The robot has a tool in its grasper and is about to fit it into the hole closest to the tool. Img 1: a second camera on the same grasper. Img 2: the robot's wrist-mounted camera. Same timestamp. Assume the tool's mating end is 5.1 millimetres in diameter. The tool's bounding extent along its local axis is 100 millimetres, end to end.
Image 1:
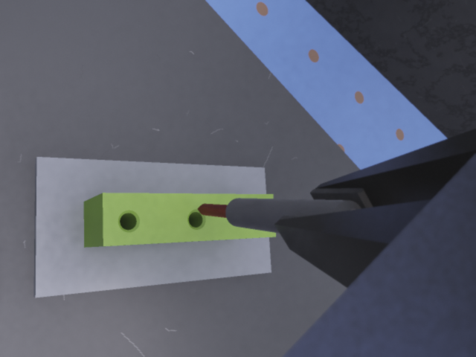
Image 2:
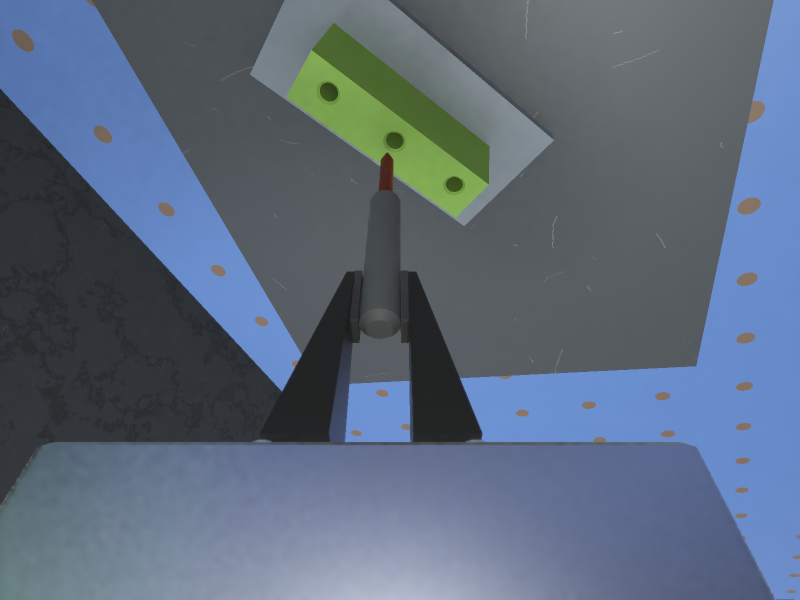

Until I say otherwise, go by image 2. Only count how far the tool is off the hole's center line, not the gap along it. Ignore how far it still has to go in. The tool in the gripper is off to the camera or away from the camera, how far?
Away from the camera, 4 mm.
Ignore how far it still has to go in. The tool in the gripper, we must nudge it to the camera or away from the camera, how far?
To the camera, 4 mm.
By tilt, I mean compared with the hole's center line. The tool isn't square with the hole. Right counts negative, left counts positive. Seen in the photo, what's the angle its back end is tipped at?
-7°
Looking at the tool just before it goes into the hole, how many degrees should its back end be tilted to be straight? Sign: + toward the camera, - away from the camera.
-5°
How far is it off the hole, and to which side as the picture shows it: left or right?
1 mm to the left
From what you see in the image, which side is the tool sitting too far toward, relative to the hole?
The left
